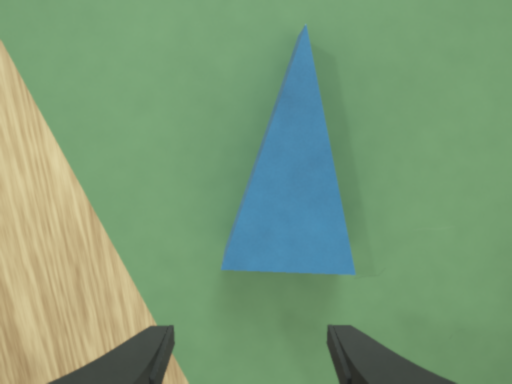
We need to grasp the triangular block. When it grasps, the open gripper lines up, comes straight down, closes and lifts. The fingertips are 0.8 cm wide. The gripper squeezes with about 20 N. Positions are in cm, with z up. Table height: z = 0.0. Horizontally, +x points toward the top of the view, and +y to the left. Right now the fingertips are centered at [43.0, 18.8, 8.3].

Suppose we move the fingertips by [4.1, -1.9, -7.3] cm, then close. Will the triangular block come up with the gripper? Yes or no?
Yes

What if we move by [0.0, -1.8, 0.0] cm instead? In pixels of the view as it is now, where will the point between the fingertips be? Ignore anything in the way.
[298, 333]

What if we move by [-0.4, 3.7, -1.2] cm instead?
[162, 326]

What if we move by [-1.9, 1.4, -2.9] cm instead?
[220, 333]

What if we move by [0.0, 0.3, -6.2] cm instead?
[245, 266]

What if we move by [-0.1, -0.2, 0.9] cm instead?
[257, 350]

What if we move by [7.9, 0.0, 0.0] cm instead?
[250, 123]

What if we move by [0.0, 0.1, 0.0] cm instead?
[249, 333]
